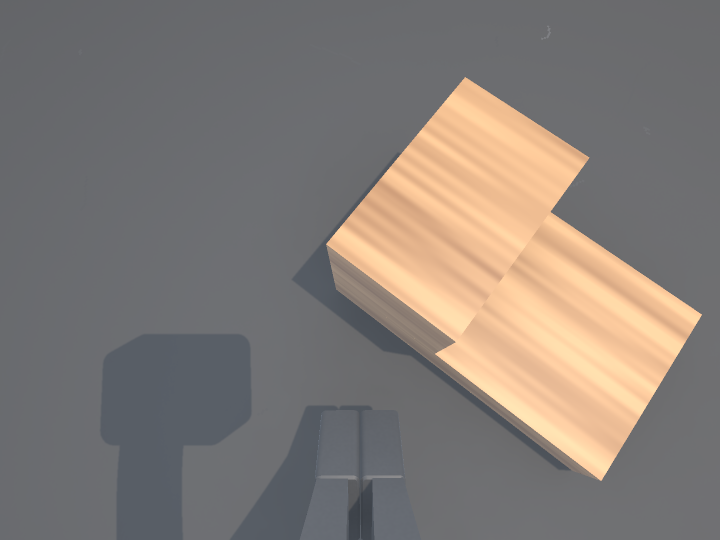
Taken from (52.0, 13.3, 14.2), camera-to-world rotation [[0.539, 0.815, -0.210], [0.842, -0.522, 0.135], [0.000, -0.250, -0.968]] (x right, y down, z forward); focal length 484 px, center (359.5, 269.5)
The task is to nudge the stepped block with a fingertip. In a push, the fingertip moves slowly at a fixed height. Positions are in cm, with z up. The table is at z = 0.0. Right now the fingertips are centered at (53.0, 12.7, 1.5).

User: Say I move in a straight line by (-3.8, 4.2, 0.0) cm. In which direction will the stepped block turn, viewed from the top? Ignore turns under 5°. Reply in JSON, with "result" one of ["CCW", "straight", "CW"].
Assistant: {"result": "CW"}

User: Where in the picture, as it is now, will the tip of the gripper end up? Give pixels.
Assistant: (412, 233)

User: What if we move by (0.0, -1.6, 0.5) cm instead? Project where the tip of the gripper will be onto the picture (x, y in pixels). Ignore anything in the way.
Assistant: (301, 481)

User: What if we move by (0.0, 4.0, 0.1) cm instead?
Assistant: (491, 352)

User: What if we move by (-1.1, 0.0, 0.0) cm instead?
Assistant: (337, 402)
